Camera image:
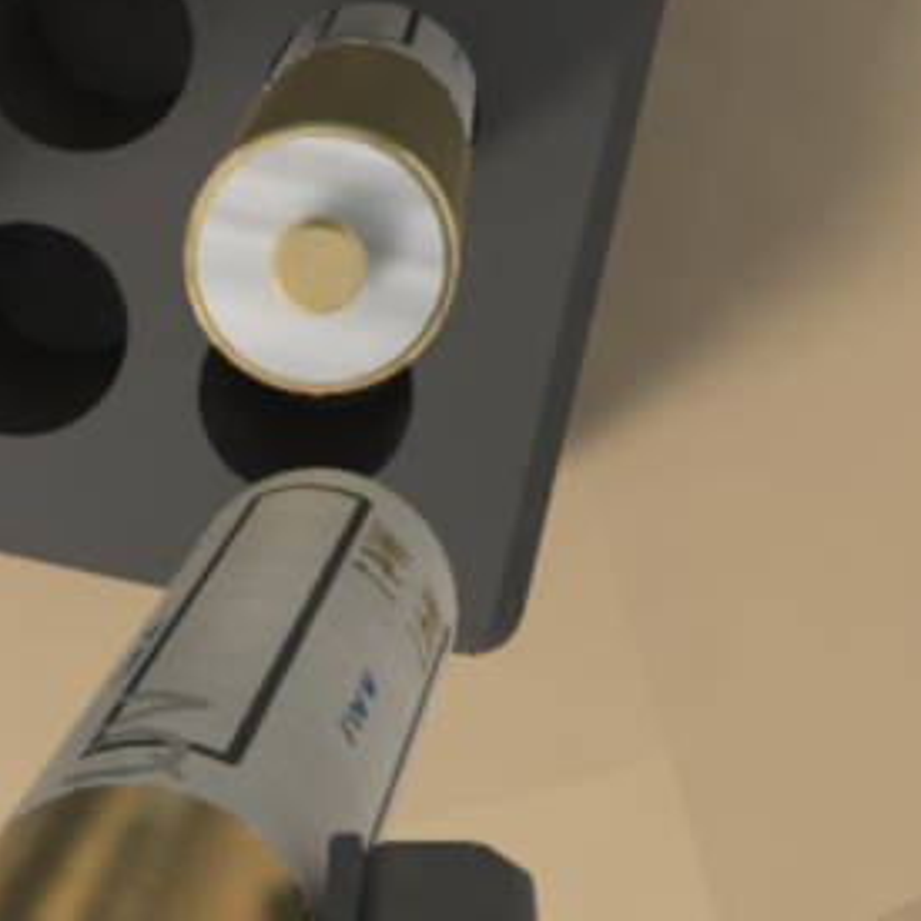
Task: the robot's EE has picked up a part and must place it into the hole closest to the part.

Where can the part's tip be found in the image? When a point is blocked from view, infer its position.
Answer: x=324, y=600
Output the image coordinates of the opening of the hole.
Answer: x=306, y=393
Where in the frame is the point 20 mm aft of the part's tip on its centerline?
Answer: x=187, y=868
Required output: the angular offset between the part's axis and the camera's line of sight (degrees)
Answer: 25 degrees
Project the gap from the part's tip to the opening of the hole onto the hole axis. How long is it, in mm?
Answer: 28 mm
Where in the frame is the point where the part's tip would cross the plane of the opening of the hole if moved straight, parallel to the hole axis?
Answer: x=372, y=372
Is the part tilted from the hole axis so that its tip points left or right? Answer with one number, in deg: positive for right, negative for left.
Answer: +7
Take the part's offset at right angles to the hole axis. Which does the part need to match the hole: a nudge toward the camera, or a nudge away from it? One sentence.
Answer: It needs a nudge away from the camera.
